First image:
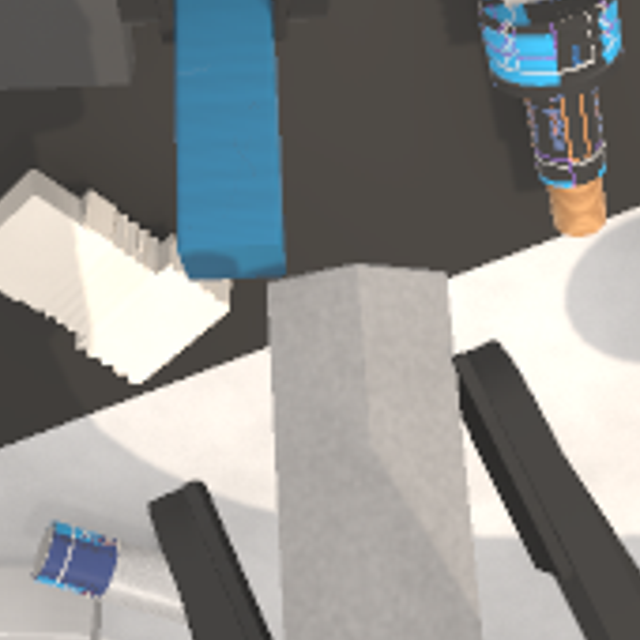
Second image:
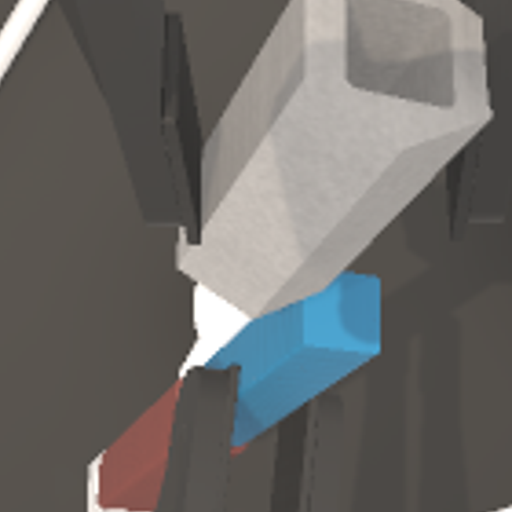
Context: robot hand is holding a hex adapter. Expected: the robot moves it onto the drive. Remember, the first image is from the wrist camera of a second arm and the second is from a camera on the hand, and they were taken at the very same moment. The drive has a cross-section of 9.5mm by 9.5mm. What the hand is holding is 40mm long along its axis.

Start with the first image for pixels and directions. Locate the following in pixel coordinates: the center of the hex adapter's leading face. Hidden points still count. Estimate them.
[355, 288]
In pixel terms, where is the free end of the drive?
[233, 263]
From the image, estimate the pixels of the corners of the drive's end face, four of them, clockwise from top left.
[176, 249], [282, 243], [286, 275], [188, 281]
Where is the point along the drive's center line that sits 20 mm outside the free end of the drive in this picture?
[240, 483]
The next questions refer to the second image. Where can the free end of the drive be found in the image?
[342, 310]
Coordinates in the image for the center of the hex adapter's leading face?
[252, 240]
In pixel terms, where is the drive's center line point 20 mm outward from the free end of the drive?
[417, 249]
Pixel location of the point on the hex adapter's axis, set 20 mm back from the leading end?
[316, 156]
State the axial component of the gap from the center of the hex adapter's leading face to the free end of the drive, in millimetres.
1.1
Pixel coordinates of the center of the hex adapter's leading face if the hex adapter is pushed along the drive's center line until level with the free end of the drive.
[248, 244]
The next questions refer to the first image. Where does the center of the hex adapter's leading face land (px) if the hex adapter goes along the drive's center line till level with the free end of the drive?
[354, 277]
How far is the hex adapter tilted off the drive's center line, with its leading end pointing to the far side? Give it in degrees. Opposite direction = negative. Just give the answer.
-3
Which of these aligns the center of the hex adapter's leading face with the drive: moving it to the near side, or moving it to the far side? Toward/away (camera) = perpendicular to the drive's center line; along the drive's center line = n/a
near side
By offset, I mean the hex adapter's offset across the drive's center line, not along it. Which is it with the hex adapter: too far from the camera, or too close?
Too far from the camera, 6.1 mm.
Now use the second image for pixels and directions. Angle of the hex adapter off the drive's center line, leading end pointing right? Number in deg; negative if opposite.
0
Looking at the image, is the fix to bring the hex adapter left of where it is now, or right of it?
The fix is to bring it right.
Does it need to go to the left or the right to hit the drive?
right
